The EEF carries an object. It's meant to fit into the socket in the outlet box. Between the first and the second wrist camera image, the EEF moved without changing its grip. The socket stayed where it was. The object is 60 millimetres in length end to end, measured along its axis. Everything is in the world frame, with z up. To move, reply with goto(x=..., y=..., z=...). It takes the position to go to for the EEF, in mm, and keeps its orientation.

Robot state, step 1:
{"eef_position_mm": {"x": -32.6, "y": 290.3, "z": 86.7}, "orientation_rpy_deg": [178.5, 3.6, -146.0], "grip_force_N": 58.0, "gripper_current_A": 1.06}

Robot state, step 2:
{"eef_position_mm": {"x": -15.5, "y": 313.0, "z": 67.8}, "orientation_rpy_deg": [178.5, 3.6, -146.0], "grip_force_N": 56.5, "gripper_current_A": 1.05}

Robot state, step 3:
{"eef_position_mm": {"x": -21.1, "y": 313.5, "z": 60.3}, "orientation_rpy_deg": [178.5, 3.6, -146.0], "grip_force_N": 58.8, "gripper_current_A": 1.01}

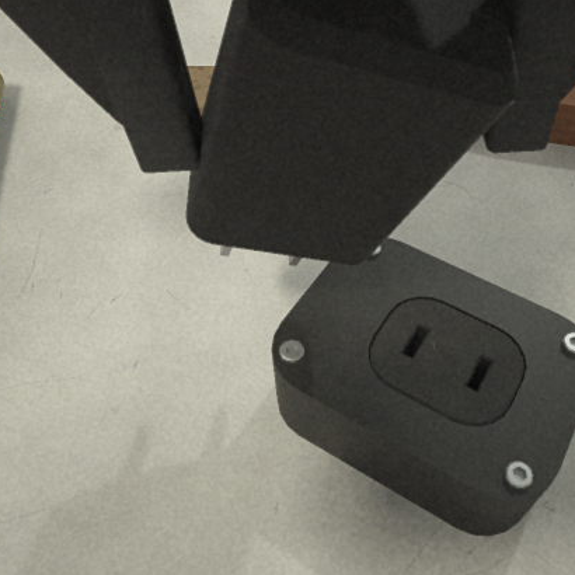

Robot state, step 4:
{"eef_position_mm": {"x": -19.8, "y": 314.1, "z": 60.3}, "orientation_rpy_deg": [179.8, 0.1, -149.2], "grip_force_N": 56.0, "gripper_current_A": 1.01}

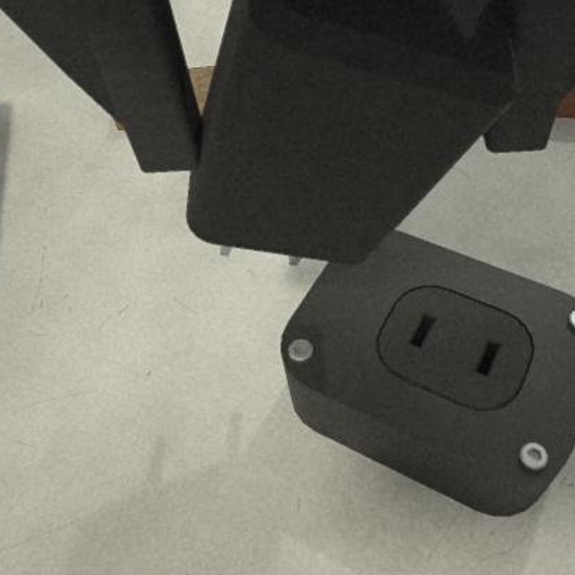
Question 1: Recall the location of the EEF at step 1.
{"x": -32.6, "y": 290.3, "z": 86.7}
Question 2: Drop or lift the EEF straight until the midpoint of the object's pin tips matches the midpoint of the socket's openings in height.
goto(x=-19.8, y=314.1, z=50.9)
